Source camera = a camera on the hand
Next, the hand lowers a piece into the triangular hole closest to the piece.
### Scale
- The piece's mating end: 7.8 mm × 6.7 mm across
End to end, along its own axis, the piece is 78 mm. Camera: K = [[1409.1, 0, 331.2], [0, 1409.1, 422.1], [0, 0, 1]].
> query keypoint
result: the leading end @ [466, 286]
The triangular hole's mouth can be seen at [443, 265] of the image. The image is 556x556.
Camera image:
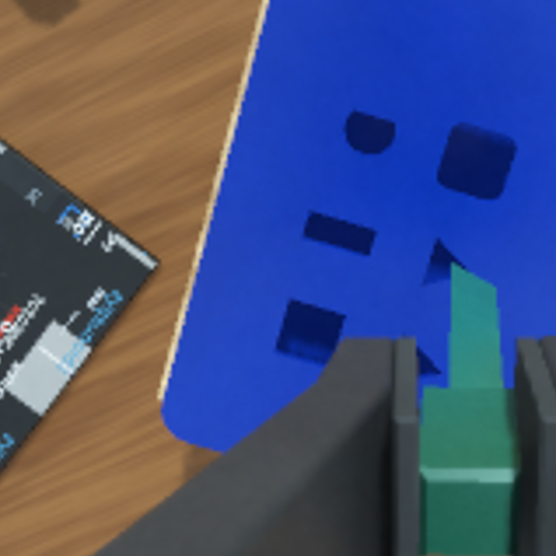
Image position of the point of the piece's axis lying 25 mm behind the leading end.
[466, 342]

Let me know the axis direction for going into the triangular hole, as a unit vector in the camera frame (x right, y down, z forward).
[0.05, -0.30, 0.95]

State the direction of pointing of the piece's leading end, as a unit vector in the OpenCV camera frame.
[0.08, -0.39, 0.91]

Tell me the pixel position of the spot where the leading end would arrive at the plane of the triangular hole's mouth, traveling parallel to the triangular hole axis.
[459, 254]

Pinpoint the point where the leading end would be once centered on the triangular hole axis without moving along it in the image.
[447, 299]

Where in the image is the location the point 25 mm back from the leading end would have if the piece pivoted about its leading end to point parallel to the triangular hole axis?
[473, 324]

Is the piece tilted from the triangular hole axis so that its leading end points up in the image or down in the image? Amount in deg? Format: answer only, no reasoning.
5.9 degrees up

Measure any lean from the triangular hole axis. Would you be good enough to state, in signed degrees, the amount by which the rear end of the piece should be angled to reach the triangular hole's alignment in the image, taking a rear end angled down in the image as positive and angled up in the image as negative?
-5.9°

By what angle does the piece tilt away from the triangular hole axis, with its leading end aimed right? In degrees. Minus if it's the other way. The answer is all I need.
2.0

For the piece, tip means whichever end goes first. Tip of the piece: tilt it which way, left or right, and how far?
2.0° to the left

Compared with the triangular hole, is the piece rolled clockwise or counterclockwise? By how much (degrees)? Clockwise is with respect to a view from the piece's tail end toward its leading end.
17.2 degrees counterclockwise

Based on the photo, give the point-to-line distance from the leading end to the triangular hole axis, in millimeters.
3
